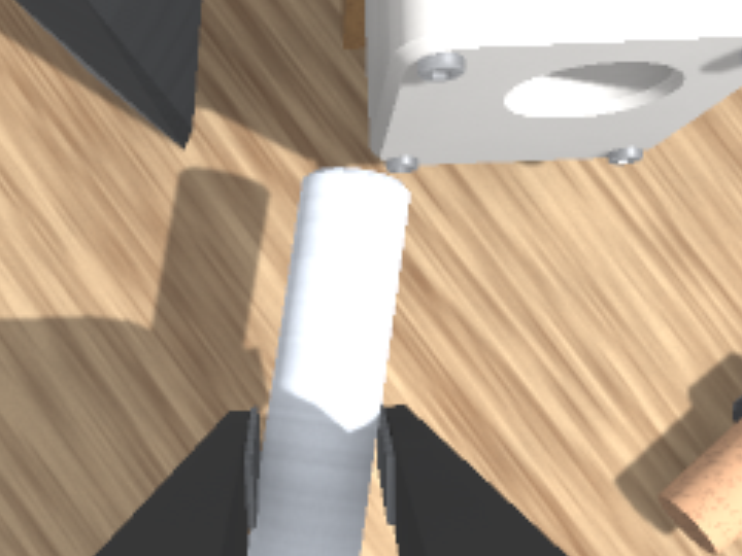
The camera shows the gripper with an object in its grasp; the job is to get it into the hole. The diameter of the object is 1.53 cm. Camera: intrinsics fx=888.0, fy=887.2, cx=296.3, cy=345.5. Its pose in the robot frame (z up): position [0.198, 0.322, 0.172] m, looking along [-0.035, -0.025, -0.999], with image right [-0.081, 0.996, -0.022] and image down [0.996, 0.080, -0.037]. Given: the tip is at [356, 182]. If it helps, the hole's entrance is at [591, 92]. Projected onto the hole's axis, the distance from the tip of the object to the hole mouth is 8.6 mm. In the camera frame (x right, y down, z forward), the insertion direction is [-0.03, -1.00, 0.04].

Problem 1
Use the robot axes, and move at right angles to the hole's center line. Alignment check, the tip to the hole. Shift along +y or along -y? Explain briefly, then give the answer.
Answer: Move right ≈ 31.6 mm, along [-0.11, 0.98, 0.18]
Move farther from the camera ≈ -3.6 mm, along [-0.02, 0.18, -0.98]
y: 31.6 × 0.98 + -3.6 × 0.18 = 30.3 mm
So: +y

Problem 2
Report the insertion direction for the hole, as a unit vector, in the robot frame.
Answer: [-0.99, -0.12, 0.00]

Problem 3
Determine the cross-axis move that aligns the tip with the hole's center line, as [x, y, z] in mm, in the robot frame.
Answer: [-3.5, 30.3, 9.2]

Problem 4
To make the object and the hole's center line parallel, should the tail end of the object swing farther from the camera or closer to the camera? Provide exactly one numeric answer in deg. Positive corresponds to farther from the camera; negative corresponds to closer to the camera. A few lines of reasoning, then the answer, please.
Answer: If it were straight, the object would be seen about 78° from end-on
It's seen about 74° from end-on
Its tail end leans 78 - 74 = 4° closer to the camera, so its tip points farther from the camera
So: 4

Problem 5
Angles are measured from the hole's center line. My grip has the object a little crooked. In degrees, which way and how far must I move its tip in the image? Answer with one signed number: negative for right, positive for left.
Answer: 10°

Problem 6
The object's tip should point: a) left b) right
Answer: a

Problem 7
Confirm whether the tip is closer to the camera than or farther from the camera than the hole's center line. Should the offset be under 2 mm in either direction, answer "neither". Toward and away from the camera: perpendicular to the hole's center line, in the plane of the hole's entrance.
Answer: farther

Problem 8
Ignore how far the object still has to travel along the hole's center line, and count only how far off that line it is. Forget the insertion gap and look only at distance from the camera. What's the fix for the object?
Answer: Move it toward the camera.
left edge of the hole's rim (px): [514, 99]
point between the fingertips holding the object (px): [318, 434]
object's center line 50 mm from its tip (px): [305, 538]
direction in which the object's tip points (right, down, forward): [0.14, -0.99, 0.08]
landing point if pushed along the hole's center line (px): [354, 122]
